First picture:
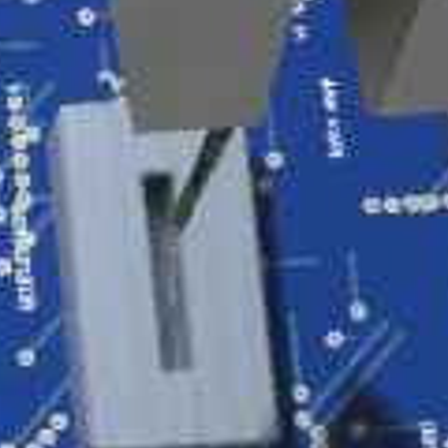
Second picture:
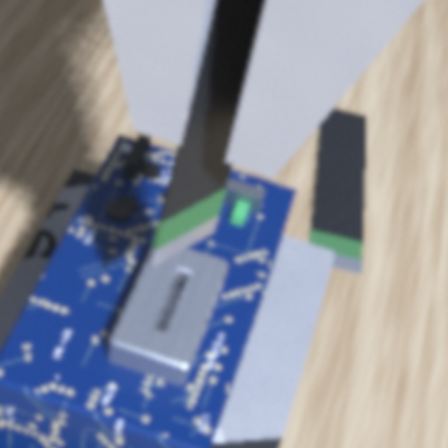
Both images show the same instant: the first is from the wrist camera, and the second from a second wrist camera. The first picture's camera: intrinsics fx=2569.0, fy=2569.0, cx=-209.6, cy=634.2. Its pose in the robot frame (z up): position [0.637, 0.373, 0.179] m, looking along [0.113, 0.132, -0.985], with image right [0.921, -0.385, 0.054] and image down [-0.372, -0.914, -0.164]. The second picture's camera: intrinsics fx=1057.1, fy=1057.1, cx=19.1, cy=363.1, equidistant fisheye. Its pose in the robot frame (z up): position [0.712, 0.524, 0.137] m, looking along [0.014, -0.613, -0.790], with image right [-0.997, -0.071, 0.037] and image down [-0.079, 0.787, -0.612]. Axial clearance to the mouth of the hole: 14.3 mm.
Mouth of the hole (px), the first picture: [168, 271]
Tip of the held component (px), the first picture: [209, 166]
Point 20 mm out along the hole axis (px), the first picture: [233, 172]
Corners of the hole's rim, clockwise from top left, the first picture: [144, 175], [173, 173], [194, 369], [164, 371]
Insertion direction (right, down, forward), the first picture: [-0.05, 0.16, 0.98]
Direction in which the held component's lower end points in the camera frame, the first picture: [0.00, 0.23, 0.97]
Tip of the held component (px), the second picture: [181, 247]
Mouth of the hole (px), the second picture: [172, 298]
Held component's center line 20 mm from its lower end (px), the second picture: [206, 156]
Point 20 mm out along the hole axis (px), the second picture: [191, 210]
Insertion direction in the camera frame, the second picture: [-0.04, 0.61, 0.79]
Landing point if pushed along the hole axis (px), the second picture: [167, 309]
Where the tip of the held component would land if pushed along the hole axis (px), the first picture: [165, 237]
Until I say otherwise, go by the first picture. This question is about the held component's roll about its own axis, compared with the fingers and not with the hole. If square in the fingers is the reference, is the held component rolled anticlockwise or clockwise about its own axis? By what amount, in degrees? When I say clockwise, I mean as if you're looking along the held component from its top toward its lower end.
32 deg clockwise
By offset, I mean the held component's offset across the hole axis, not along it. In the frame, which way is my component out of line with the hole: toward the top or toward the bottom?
top
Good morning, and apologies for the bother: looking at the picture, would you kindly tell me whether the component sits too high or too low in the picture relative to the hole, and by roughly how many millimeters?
Too high, by 2.4 mm
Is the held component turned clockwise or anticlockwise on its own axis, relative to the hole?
Clockwise
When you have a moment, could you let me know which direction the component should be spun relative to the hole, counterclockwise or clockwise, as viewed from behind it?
Counterclockwise
